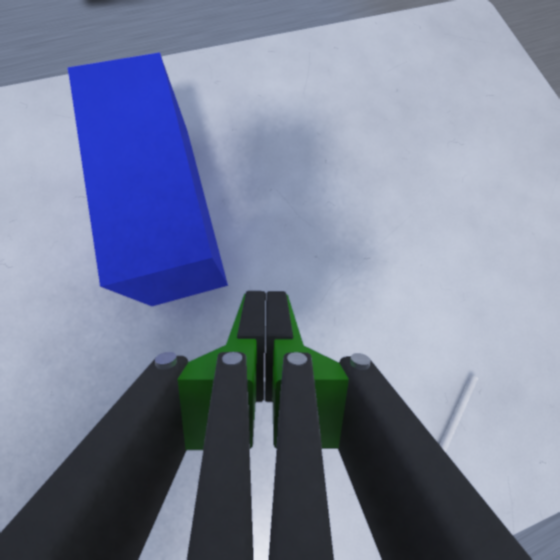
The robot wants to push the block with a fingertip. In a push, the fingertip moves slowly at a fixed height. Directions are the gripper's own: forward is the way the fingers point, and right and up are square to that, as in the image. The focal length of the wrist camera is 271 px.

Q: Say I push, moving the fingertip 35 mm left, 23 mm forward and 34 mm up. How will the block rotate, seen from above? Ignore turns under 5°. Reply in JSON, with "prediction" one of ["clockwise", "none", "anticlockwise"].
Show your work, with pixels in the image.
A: The push goes from (265, 318) to (187, 223).
In the image, it goes mostly up.
The center of mass is at (155, 187). Projected to the push's height, it's at (139, 162).
The push's line passes through the center of mass.
Pushing up, through the center of mass, slides it with almost no turn.
Answer: {"prediction": "none"}

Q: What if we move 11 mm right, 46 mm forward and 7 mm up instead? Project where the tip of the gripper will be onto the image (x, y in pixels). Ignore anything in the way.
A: (285, 268)

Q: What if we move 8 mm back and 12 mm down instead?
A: (264, 355)

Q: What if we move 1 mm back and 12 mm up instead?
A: (266, 293)

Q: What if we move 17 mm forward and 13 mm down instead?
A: (265, 325)

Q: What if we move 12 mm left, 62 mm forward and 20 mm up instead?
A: (247, 238)
